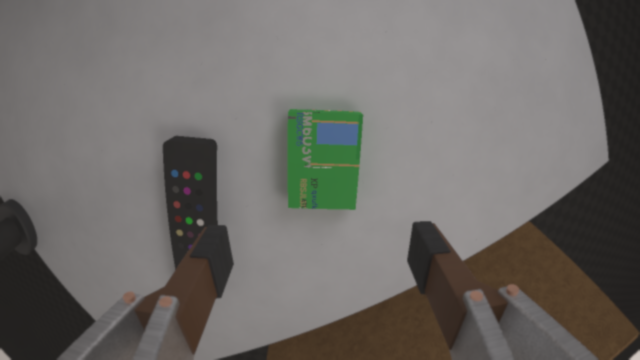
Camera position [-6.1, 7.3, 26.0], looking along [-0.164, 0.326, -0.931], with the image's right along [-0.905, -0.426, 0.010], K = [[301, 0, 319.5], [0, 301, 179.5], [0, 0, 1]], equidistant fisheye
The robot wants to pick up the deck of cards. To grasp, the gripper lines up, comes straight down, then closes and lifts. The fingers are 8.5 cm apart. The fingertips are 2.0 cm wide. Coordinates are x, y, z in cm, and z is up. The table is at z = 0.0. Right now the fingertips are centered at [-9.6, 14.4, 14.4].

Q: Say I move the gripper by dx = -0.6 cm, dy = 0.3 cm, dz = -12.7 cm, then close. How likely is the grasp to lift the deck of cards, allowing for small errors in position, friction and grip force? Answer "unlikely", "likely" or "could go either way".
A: could go either way

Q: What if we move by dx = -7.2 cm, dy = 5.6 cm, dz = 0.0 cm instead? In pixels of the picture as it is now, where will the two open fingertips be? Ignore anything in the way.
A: [318, 351] and [447, 339]

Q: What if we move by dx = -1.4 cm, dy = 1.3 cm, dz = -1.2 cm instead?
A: [253, 261] and [410, 257]
